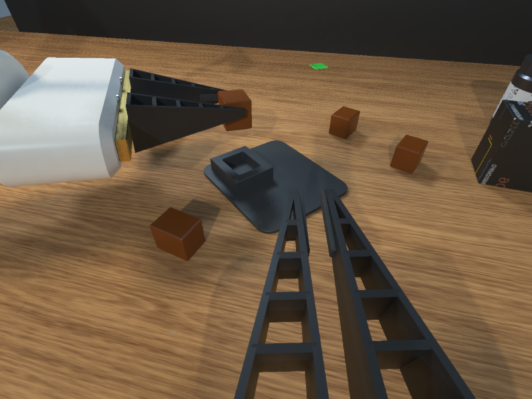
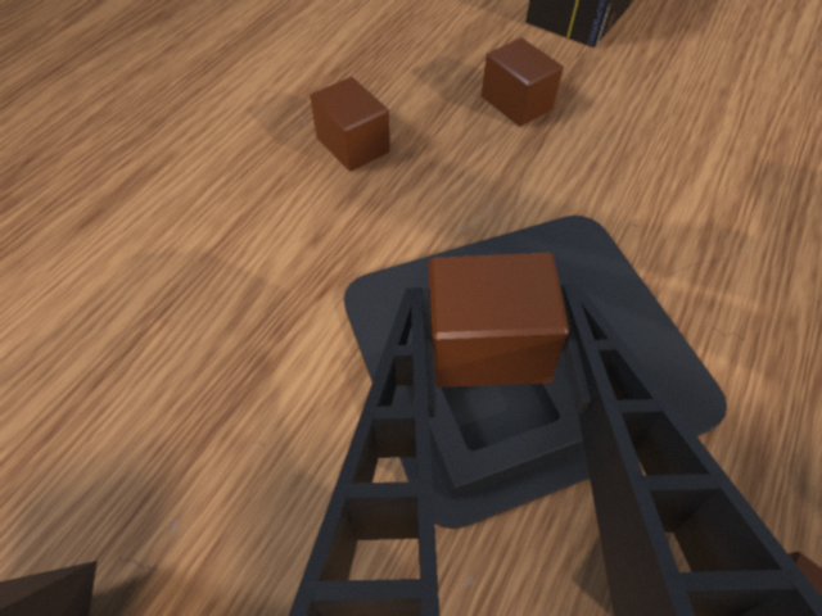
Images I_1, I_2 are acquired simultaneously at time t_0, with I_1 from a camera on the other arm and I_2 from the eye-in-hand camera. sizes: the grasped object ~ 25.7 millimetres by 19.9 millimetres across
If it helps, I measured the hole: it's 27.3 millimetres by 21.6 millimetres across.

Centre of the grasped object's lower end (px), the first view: (235, 123)
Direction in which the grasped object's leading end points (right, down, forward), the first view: [-0.01, 0.79, 0.61]
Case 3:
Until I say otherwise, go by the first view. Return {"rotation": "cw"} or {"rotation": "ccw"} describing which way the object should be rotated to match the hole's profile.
{"rotation": "ccw"}
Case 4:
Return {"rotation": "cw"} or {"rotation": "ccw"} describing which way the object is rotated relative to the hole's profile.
{"rotation": "cw"}
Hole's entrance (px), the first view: (241, 162)
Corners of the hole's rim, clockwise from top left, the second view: (438, 382), (526, 352), (562, 419), (469, 452)
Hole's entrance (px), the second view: (499, 400)
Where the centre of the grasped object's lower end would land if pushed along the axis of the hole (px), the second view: (473, 403)
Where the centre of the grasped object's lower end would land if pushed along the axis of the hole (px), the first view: (238, 158)
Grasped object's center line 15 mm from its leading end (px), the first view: (234, 104)
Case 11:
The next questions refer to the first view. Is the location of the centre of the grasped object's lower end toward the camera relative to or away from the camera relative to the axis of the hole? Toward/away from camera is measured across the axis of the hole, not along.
Away
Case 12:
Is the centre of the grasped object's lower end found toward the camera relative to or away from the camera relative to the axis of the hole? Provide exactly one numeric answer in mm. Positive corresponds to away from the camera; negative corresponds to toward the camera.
+6.8
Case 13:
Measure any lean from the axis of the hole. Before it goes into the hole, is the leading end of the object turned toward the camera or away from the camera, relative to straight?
toward
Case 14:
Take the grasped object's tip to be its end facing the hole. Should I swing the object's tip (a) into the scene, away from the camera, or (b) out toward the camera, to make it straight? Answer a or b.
a
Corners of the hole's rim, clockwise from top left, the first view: (221, 159), (243, 151), (261, 165), (239, 175)
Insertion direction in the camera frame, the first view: [0.00, 0.75, 0.66]
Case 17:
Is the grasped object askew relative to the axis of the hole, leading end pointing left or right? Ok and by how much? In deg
Left, 1°
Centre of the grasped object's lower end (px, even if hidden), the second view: (488, 347)
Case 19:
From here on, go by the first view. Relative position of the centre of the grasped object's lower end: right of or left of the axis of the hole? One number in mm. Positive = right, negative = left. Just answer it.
-2.3
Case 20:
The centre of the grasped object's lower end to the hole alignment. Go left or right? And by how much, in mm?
Right, 2.3 mm
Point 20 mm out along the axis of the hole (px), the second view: (510, 367)
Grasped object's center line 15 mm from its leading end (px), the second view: (493, 310)
